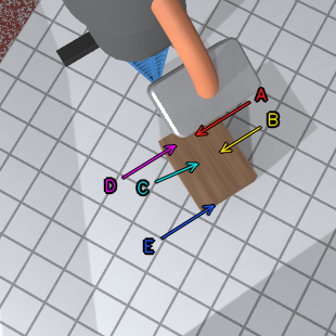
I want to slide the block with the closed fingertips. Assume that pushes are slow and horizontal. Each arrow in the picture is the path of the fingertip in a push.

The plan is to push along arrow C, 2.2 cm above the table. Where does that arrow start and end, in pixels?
From [156, 181] to [197, 163]

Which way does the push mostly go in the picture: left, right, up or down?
right

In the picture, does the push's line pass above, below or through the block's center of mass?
Through it

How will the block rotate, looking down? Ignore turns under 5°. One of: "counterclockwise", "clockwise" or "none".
none
